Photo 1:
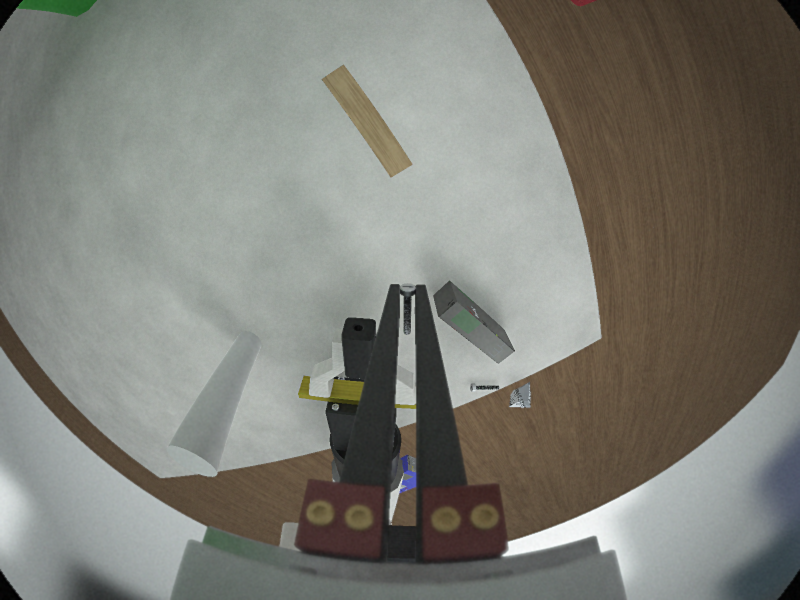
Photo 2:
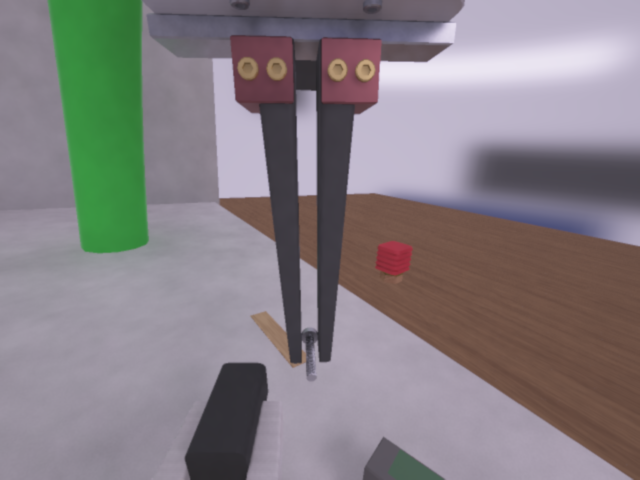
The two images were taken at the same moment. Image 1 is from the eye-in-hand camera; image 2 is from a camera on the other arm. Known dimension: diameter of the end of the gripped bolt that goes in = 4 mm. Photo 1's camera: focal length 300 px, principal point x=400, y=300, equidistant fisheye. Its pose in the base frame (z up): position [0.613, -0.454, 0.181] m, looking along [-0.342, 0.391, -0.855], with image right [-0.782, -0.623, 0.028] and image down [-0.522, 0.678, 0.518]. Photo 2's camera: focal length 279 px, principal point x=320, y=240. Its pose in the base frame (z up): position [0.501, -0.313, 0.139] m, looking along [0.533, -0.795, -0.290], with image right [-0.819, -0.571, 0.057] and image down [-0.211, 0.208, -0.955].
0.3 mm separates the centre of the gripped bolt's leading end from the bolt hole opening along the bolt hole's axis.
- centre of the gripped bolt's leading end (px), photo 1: x=407, y=332
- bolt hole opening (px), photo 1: x=358, y=327
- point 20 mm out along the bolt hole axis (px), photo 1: x=357, y=296
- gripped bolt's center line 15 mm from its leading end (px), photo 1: x=407, y=308
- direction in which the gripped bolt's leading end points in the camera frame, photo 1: [0.00, 0.85, 0.53]
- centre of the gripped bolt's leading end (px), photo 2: x=311, y=377
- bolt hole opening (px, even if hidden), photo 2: x=244, y=382
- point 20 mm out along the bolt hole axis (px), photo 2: x=255, y=344
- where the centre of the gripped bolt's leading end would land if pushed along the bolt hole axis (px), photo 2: x=311, y=378
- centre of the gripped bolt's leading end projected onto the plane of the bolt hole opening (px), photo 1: x=406, y=333

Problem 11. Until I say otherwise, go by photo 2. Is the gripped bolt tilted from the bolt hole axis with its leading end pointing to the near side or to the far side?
near side

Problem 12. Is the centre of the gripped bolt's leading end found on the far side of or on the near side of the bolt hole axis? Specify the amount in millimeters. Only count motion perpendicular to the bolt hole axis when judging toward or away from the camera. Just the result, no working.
6 mm to the near side

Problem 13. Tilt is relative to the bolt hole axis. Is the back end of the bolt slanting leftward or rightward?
It slants leftward.

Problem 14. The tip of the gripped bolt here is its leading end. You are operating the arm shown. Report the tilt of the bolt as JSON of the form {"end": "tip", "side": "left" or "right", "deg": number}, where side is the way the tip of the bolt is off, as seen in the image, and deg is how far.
{"end": "tip", "side": "right", "deg": 3}
